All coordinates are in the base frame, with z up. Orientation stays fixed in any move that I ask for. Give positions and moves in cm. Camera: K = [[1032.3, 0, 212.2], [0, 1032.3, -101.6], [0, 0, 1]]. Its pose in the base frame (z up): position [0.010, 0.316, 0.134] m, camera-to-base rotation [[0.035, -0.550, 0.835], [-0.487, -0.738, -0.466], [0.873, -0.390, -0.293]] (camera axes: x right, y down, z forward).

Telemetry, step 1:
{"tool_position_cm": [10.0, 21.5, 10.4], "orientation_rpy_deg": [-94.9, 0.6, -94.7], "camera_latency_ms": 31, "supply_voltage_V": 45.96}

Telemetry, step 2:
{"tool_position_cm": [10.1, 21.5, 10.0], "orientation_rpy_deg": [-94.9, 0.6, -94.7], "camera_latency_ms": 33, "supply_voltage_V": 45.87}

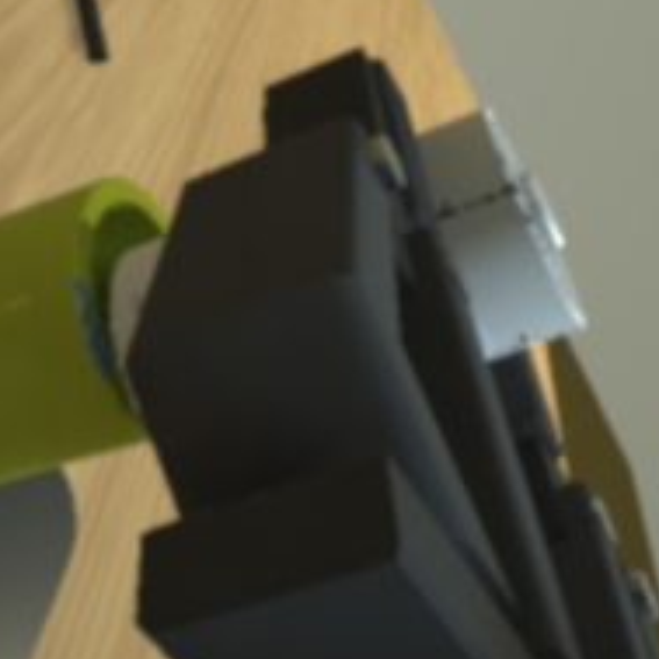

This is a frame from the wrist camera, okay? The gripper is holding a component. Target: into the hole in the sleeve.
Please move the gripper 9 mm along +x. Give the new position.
[11.0, 21.5, 10.0]

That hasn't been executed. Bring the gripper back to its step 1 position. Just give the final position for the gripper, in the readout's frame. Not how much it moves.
[10.0, 21.5, 10.4]

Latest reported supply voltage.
45.87 V

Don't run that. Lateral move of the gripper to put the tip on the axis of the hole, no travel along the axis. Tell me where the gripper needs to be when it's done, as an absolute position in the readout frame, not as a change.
[10.9, 21.5, 10.0]
